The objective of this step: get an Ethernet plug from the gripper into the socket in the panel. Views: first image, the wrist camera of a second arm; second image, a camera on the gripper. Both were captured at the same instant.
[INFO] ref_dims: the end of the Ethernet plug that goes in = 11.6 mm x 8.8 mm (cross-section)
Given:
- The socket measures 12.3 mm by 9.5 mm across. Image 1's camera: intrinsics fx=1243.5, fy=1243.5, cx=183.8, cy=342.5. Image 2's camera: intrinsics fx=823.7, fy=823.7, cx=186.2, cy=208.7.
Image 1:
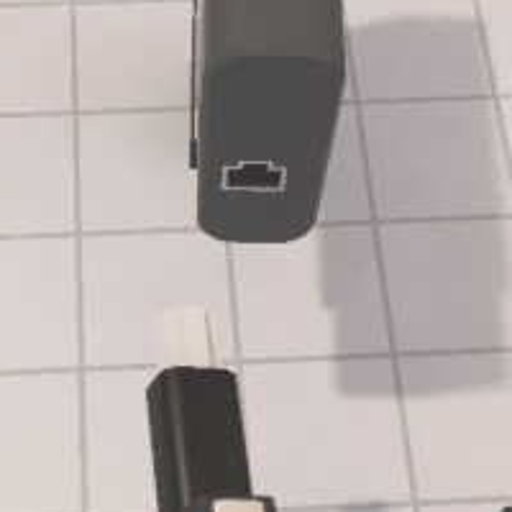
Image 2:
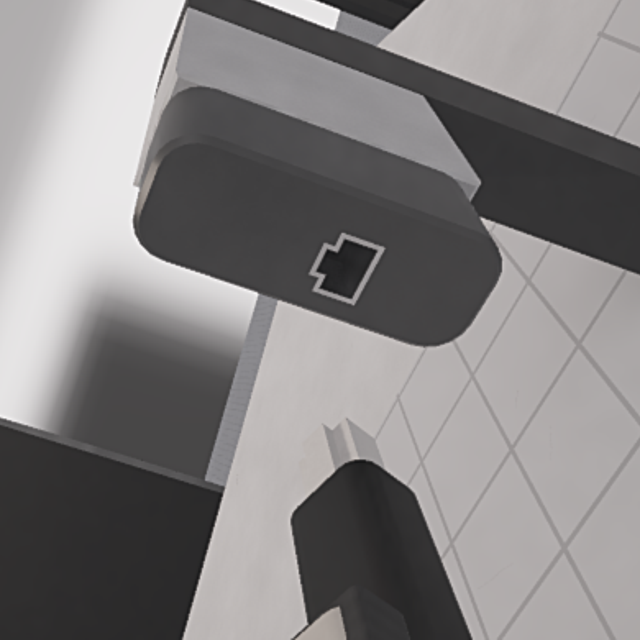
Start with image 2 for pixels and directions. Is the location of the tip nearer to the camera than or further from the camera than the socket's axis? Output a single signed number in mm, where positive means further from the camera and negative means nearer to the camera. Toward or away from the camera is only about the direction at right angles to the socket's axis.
12.7

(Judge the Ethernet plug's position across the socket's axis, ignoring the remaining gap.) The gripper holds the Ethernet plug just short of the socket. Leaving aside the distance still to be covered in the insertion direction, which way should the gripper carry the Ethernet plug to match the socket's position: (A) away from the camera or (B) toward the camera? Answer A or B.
B

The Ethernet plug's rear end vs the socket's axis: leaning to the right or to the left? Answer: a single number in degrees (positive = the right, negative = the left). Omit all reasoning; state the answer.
4

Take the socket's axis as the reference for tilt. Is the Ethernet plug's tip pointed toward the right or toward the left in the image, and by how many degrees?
Toward the left, 4°

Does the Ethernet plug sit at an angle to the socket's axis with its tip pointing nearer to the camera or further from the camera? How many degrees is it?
6 degrees further

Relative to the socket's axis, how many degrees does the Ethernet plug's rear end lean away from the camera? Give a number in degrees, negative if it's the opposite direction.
-6

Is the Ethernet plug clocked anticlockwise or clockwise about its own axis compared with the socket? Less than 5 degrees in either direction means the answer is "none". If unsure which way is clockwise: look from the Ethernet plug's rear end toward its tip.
clockwise

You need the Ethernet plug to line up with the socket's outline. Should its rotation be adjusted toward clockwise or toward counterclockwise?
It should be adjusted toward counterclockwise.

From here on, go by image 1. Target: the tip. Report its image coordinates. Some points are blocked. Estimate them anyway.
(182, 317)

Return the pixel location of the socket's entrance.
(253, 178)

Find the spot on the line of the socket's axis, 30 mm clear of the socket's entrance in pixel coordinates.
(255, 295)

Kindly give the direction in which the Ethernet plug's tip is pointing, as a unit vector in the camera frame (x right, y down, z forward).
[-0.11, -0.89, 0.43]

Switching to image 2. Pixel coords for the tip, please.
(336, 449)

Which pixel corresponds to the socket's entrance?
(348, 269)

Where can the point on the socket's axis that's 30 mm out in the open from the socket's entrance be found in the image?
(371, 360)

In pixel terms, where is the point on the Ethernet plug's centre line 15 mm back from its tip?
(353, 510)

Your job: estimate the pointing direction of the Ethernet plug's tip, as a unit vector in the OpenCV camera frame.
[0.00, -0.34, 0.94]

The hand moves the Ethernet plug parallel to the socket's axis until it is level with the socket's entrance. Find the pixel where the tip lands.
(316, 329)

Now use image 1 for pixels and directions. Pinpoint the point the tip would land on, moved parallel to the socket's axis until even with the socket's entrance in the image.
(185, 177)

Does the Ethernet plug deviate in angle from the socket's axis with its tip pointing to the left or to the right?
left

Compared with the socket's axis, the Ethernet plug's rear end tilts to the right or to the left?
right
